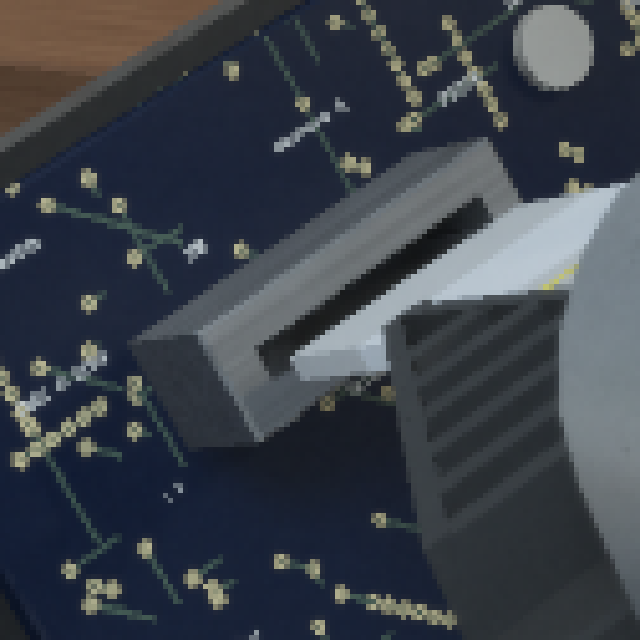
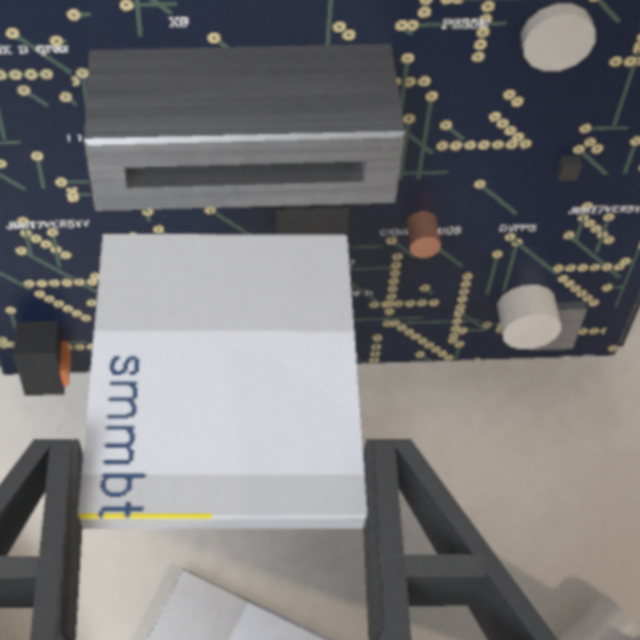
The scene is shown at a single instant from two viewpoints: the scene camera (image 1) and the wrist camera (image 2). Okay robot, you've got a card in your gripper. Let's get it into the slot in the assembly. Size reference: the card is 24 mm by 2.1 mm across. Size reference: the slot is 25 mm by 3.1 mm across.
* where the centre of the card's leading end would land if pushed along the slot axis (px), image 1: (357, 300)
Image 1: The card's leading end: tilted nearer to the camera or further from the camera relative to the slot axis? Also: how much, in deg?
2° further
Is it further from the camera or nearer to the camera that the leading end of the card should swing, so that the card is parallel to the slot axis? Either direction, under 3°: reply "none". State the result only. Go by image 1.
none
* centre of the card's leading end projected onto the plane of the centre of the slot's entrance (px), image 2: (223, 175)
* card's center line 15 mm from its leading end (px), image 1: (500, 276)
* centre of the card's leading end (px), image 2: (225, 240)
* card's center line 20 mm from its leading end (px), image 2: (224, 405)
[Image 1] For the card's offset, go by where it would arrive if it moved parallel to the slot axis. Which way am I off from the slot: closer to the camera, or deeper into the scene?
Closer to the camera.
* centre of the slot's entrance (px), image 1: (378, 285)
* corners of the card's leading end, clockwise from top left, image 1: (287, 357), (516, 206), (528, 228), (300, 380)
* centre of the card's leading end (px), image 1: (410, 291)
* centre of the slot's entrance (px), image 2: (245, 174)
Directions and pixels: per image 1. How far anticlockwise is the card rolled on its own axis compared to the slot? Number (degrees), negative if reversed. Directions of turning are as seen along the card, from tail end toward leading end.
-1
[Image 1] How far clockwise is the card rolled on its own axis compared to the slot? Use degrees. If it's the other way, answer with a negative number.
+1
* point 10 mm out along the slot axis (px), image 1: (438, 276)
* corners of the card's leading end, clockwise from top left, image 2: (103, 232), (346, 234), (345, 248), (105, 247)
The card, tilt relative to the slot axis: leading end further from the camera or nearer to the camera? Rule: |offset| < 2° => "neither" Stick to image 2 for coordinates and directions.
neither
